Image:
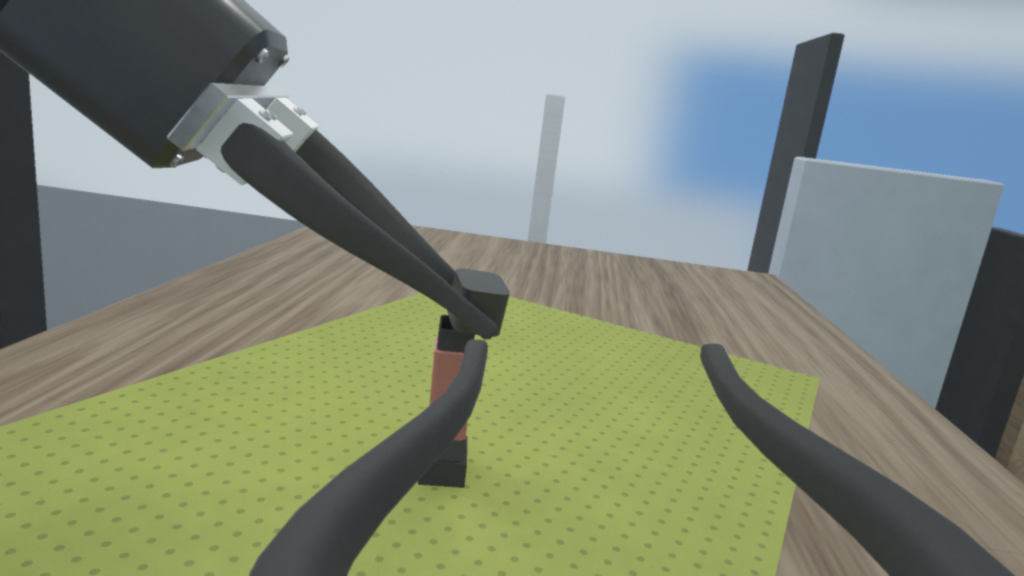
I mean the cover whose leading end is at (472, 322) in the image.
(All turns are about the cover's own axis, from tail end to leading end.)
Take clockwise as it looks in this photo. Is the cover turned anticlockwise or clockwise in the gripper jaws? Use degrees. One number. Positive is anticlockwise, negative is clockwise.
7
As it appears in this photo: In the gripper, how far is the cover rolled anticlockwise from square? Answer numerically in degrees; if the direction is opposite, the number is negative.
7
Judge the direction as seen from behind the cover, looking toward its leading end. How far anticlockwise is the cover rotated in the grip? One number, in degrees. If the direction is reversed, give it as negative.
7
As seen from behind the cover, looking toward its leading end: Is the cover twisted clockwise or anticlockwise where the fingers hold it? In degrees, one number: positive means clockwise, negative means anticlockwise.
-7
